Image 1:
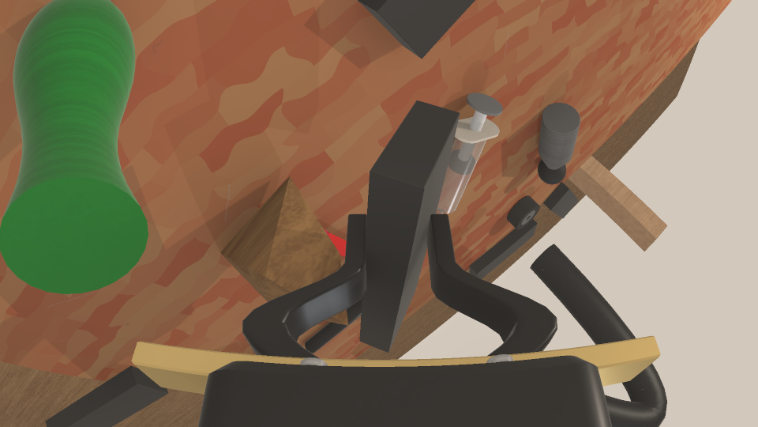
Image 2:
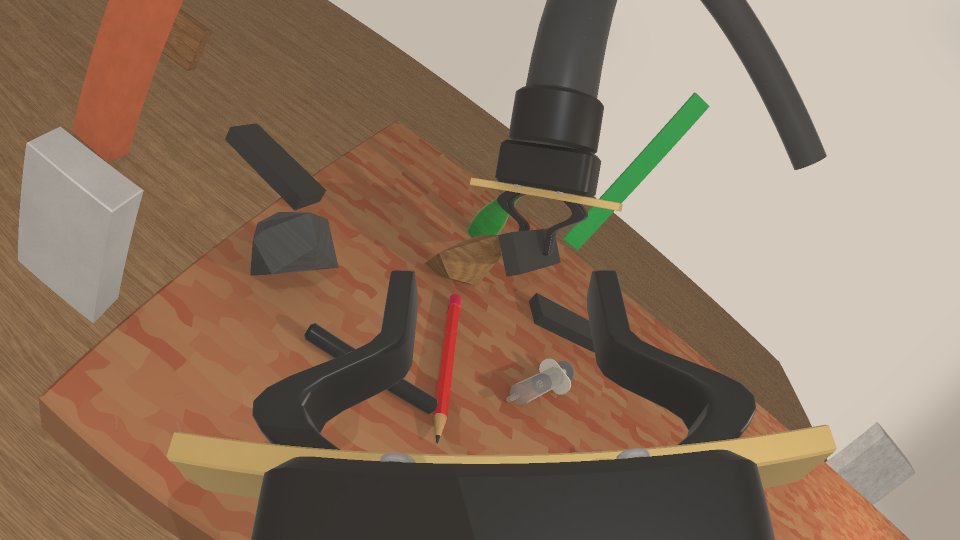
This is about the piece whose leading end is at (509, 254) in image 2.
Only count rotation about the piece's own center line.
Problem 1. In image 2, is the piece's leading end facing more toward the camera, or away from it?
Toward
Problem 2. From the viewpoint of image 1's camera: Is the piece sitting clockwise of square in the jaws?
Yes
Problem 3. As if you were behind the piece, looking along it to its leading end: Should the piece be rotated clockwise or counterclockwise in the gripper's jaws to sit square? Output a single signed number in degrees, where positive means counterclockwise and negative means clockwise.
22
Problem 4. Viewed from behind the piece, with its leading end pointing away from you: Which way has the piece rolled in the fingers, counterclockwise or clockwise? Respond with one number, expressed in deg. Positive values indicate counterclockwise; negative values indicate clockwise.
-22
